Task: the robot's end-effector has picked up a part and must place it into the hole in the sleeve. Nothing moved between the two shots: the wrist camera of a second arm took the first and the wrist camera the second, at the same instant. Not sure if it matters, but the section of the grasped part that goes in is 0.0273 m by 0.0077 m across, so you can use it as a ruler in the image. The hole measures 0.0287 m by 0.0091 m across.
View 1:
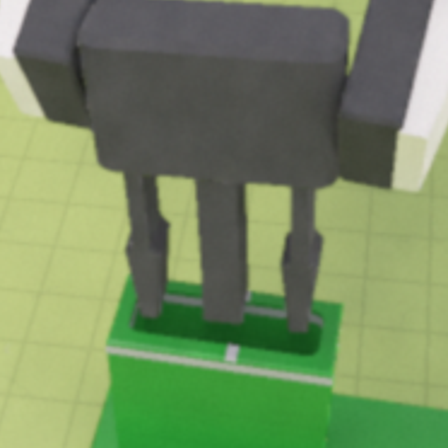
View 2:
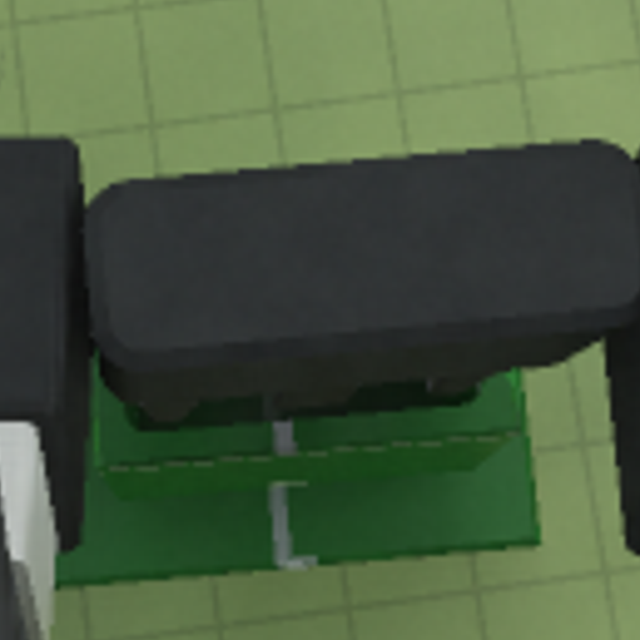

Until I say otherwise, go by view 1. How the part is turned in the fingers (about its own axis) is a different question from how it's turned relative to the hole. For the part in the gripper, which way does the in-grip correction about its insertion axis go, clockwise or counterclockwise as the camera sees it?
clockwise

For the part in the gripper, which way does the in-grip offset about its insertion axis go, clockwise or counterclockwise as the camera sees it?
counterclockwise

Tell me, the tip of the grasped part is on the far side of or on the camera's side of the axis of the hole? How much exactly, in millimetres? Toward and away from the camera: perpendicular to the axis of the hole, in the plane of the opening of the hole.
Far side, 0.2 mm

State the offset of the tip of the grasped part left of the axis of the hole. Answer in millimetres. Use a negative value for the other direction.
0.0

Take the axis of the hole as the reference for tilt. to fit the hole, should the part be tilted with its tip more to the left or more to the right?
left

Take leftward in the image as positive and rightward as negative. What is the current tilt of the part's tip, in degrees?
-2°

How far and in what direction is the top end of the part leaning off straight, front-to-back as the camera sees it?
2° away from the camera

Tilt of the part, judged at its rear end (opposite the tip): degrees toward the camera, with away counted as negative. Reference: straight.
-2°
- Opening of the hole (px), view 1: (226, 321)
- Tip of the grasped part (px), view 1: (226, 304)
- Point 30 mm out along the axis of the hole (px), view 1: (228, 168)
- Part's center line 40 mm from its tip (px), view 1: (216, 75)
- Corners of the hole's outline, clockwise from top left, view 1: (139, 285), (325, 311), (317, 358), (126, 330)
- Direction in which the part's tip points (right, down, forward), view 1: [0.04, 0.65, 0.76]
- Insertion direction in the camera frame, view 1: [0.00, 0.62, 0.78]
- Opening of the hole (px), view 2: (300, 362)
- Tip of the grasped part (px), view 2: (302, 359)
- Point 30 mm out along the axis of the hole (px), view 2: (316, 295)
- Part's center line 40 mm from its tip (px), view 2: (358, 273)
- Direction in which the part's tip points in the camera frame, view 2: [-0.05, 0.16, 0.99]
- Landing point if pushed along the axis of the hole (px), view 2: (301, 365)
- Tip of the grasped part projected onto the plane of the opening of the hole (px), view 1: (226, 320)

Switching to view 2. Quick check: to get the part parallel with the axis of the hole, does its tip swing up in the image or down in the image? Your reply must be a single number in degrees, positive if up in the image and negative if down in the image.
-1

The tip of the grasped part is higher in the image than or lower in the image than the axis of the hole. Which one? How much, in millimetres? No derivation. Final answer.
Lower, 0.2 mm
